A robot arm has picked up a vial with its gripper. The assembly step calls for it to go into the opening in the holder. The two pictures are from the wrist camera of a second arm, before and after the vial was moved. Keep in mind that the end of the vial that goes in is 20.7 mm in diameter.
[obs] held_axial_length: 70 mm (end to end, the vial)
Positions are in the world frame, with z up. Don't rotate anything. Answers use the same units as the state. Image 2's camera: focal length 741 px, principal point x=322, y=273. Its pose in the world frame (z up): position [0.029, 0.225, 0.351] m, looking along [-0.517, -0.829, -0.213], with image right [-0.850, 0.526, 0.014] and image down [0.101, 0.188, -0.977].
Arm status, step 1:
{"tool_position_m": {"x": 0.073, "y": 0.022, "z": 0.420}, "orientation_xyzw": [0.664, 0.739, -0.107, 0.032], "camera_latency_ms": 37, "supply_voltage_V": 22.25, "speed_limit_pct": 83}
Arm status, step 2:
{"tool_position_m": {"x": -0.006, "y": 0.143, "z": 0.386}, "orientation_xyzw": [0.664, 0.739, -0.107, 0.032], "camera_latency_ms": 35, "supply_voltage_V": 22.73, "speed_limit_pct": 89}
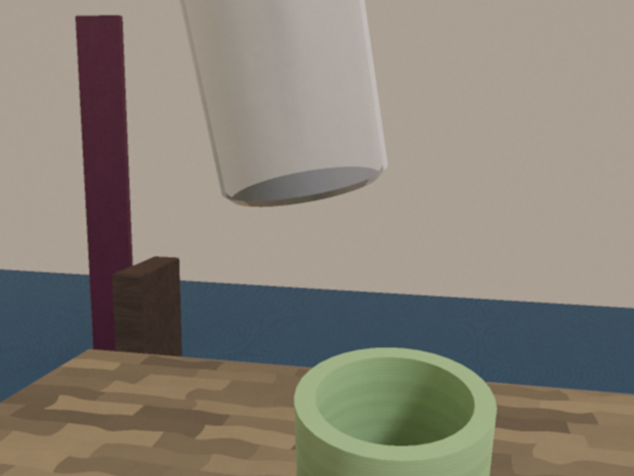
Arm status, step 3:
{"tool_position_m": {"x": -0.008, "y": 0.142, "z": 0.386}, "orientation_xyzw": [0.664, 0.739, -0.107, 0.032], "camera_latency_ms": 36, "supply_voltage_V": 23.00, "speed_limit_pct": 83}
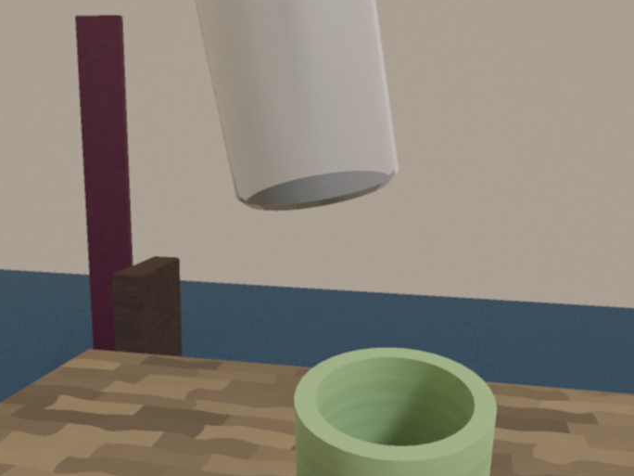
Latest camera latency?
36 ms

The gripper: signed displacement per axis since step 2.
{"x": -0.002, "y": -0.001, "z": 0.000}

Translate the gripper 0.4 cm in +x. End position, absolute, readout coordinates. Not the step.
{"x": -0.004, "y": 0.142, "z": 0.386}
